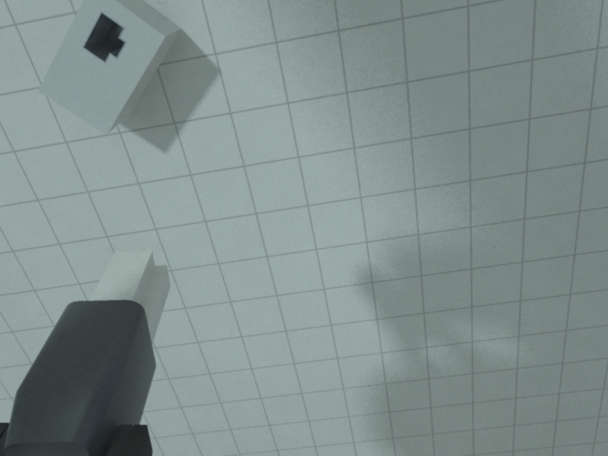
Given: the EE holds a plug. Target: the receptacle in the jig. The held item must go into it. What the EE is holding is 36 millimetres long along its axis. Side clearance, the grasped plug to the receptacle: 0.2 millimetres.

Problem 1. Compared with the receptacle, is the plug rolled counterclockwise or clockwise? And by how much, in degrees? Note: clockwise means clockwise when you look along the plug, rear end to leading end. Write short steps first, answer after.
Across its leading end, its midline runs from (115, 276) to (163, 275)
Matched to the receptacle, that would run from (117, 264) to (160, 286)
So it's rolled about 37° counterclockwise
Final answer: counterclockwise, 37 deg
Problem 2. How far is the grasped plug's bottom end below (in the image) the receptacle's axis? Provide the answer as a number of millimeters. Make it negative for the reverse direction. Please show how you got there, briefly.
Leading end at (139, 275), receptacle at (103, 37)
Gap along the axis ≈ 68.5 mm
Pushed straight in, it lands at (207, 145)
Its miss has a component of 107.6 px down in the image
Scale that way ≈ 3.25 px/mm
Offset = 107.6 / 3.25 = 33.1 mm
Final answer: 33.1
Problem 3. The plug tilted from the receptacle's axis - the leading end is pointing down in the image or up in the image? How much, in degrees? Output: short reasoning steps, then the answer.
Leading end at (139, 275)
30 mm back along its center line: (76, 426)
If it were straight, that would be at (62, 421)
The difference has a component of 5.3 px down in the image
At about 5.49 px/mm, that's 5.3 / 5.49 = 1.0 mm
Its rear end leans asin(1.0 / 30) = 2° that way, so its leading end points up in the image
Final answer: up, 2 deg
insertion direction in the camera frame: [0.01, -0.44, 0.90]
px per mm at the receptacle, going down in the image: 3.6
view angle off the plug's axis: 42 deg
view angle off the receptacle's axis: 24 deg
